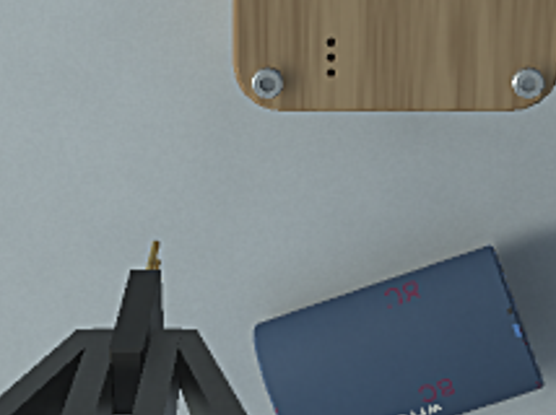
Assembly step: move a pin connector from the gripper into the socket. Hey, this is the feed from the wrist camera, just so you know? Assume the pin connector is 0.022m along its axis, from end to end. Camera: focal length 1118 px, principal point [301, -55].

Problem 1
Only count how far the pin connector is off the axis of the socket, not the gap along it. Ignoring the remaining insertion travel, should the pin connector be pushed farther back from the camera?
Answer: No.
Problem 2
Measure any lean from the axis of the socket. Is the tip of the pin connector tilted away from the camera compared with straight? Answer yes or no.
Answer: no
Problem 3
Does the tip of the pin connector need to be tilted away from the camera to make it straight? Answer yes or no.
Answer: yes
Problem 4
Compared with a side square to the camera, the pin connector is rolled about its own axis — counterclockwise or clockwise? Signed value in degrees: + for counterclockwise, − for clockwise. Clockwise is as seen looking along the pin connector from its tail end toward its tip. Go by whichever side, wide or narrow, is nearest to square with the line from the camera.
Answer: 14
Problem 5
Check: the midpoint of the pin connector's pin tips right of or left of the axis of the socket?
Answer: left
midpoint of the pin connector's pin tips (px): [156, 261]
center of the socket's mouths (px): [331, 57]
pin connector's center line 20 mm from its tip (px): [130, 373]
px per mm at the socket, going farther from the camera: 6.1
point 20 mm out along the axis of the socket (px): [335, 107]
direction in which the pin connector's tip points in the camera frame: [0.02, -0.32, 0.95]
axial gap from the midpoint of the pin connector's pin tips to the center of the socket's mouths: 40.9 mm
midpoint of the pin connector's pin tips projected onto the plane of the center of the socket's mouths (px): [189, 126]
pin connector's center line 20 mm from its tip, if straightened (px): [133, 361]
